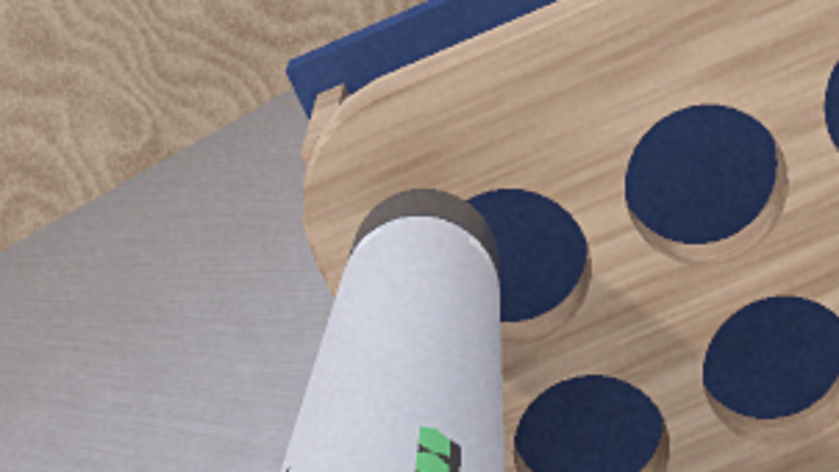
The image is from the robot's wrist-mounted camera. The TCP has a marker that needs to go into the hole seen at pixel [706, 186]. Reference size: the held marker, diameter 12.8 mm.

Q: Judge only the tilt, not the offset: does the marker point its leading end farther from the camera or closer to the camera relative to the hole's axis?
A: Farther
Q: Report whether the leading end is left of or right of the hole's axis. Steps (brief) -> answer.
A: Leading end at (425, 259), hole at (706, 186)
Gap along the axis ≈ 8.2 mm
Pushed straight in, it lands at (426, 234)
Its miss has a component of 283.8 px left
Scale that way ≈ 10.95 px/mm
Offset = 283.8 / 10.95 = 25.9 mm
Answer: Left
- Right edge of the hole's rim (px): (787, 171)
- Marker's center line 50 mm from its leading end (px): (404, 411)
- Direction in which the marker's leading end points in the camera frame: [-0.07, -0.32, 0.95]
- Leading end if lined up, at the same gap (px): (716, 209)
